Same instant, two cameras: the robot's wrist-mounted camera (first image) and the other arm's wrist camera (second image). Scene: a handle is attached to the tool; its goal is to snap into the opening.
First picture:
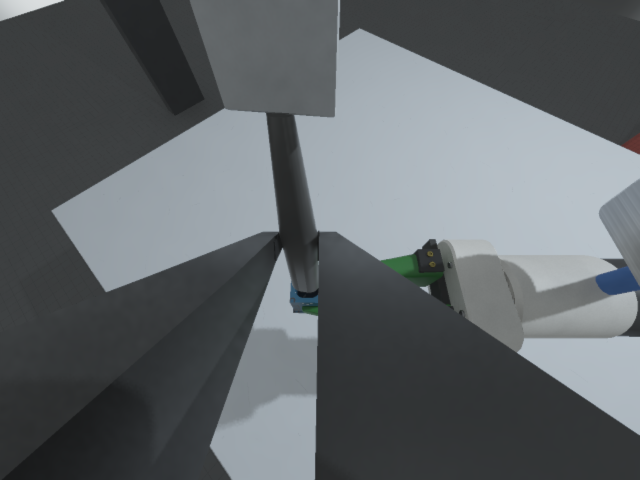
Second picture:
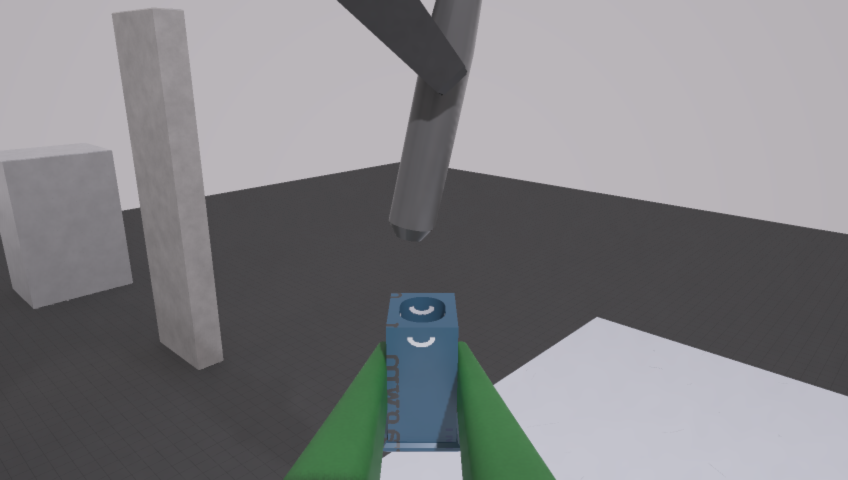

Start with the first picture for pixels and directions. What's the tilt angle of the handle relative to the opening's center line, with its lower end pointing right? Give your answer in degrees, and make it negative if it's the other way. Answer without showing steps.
1

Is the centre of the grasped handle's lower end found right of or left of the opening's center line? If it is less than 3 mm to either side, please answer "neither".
neither

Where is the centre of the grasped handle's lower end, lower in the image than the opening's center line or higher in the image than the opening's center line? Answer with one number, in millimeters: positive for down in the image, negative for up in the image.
4

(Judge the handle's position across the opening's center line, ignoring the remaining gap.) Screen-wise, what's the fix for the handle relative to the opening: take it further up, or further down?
Take it further up on the screen.

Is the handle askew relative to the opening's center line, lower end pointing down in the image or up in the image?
down

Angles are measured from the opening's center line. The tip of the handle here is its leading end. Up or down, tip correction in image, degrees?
Up 12°

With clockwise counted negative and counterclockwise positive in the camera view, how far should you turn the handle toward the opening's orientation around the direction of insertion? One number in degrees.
+11°

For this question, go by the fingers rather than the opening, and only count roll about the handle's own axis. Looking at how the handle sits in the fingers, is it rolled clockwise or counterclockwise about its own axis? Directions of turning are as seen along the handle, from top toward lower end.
clockwise
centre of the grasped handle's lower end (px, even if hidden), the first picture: (306, 285)
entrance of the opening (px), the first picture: (307, 288)
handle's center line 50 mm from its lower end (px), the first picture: (298, 233)
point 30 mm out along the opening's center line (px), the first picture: (305, 276)
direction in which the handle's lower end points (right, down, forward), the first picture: [0.02, 0.61, 0.79]
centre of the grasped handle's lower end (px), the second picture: (409, 235)
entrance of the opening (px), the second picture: (422, 309)
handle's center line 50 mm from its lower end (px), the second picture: (449, 50)
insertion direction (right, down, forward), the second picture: [0.00, 0.96, 0.29]
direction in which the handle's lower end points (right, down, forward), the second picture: [-0.21, 0.94, 0.26]
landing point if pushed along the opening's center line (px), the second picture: (410, 309)
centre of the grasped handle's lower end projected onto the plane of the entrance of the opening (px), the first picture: (307, 293)
